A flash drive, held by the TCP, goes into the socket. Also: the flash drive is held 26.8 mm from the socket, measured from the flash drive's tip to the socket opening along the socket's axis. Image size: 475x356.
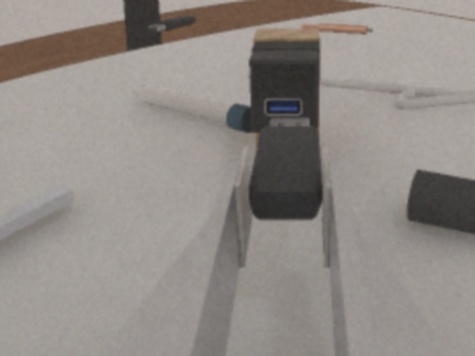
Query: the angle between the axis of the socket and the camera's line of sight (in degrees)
18°
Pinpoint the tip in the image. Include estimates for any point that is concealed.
(290, 125)
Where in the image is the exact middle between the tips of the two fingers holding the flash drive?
(286, 184)
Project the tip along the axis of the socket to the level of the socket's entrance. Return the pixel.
(292, 99)
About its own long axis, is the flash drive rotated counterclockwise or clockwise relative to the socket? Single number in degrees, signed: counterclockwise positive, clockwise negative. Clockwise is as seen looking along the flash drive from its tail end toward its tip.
0
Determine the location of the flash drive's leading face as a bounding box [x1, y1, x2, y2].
[270, 118, 309, 131]
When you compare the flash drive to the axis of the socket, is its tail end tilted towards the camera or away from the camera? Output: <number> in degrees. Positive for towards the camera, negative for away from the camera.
0
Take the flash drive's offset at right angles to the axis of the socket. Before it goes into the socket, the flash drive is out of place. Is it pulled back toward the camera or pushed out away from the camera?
Pulled back
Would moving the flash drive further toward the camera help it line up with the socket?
No
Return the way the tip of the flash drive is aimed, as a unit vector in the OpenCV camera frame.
[0.00, -0.42, 0.91]
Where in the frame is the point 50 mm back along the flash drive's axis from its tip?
(285, 200)
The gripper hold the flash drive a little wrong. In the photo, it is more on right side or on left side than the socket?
Right side
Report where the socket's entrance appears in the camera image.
(283, 107)
